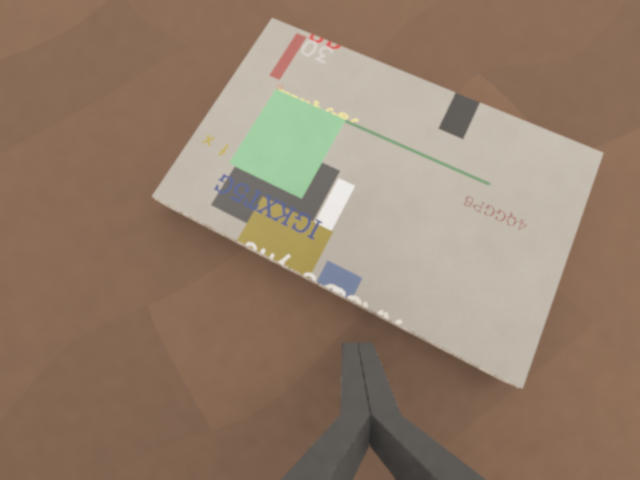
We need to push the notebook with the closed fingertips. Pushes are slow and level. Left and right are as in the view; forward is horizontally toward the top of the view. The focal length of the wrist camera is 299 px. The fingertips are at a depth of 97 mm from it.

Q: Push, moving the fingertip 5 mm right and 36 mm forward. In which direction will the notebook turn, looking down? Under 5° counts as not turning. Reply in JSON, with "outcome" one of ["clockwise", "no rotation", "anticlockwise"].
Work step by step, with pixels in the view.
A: The push goes from [357, 355] to [367, 246].
In the view, it goes mostly up.
The center of mass is at [375, 181].
The push's line passes through the center of mass.
Pushing up, through the center of mass, slides it with almost no turn.
Answer: {"outcome": "no rotation"}

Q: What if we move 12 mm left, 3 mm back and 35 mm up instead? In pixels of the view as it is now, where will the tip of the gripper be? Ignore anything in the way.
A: [317, 395]

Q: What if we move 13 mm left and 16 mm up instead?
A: [315, 363]
